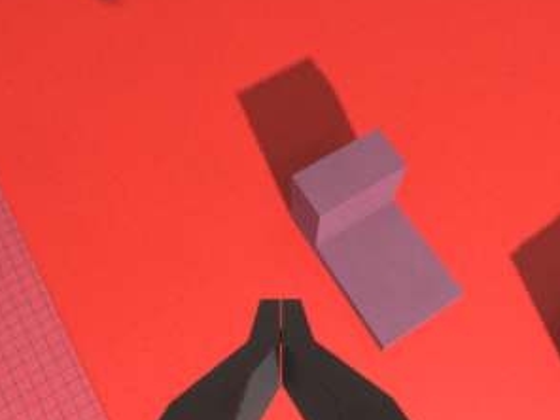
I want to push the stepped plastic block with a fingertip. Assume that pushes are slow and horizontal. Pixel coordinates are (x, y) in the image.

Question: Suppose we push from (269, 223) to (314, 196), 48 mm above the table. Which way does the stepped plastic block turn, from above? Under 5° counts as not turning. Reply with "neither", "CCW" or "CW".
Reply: CW
